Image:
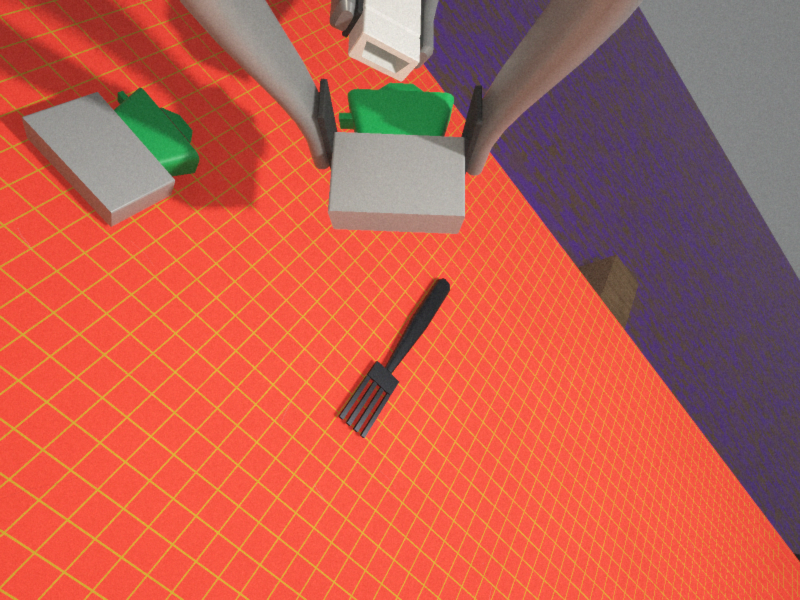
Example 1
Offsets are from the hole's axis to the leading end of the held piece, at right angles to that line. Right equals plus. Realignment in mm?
-7.1 mm
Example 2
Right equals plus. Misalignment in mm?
7.1 mm
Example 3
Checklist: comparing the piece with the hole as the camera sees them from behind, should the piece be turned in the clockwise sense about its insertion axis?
Yes
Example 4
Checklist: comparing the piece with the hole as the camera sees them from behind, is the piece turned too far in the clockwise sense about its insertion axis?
No
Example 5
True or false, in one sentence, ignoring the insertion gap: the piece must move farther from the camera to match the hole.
True, it must move farther from the camera.
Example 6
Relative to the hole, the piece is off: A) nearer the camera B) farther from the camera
A
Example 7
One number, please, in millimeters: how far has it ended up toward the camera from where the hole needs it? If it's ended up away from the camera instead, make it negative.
+2.7 mm
